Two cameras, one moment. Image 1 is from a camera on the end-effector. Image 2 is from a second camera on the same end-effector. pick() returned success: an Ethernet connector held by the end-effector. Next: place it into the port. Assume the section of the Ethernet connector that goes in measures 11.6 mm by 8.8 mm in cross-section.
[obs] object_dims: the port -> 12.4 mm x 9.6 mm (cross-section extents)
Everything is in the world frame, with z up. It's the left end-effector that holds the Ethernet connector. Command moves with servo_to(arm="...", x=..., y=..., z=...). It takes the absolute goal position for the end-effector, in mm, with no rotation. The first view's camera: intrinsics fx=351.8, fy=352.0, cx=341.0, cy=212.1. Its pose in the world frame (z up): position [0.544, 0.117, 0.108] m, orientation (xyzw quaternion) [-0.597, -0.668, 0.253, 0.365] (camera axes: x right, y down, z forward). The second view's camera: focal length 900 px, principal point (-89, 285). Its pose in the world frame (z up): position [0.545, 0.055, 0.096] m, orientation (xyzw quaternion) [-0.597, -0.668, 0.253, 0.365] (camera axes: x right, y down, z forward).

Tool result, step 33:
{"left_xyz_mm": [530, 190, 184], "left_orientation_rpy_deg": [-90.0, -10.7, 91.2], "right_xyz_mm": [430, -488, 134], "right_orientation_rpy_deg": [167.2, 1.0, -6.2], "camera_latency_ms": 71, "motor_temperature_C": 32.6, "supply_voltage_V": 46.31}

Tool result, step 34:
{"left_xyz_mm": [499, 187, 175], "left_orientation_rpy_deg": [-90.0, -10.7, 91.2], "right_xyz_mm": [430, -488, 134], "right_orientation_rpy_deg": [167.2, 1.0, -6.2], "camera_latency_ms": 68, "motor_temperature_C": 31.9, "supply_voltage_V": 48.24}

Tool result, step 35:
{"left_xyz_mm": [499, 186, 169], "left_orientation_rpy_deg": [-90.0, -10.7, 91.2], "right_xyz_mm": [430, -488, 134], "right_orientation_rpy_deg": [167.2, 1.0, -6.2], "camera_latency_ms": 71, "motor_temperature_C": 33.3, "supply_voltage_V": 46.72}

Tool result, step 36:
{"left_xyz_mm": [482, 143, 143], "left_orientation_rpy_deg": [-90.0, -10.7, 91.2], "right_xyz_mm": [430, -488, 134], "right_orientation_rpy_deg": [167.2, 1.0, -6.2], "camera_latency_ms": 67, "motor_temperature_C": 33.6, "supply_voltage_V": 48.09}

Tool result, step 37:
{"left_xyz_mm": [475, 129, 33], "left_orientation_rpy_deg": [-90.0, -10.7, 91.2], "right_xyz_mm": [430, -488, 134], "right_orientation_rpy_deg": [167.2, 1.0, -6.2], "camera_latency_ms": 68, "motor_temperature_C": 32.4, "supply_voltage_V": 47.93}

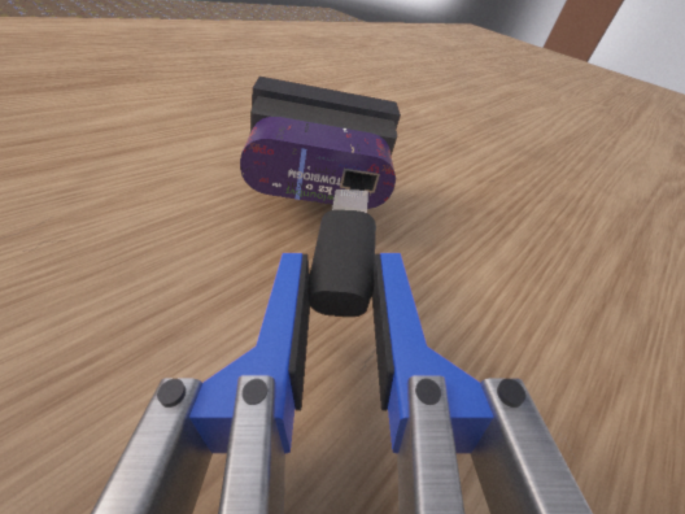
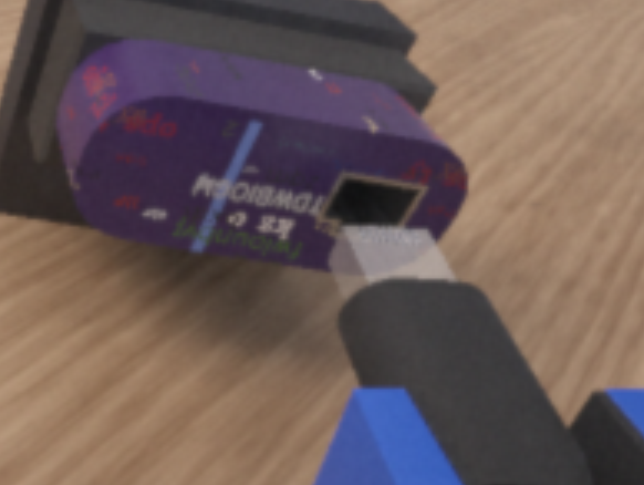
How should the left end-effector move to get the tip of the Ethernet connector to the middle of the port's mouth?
servo_to(arm="left", x=465, y=132, z=34)

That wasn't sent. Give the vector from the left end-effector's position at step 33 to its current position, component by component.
[-55, -61, -151]

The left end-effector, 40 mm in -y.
servo_to(arm="left", x=475, y=89, z=33)
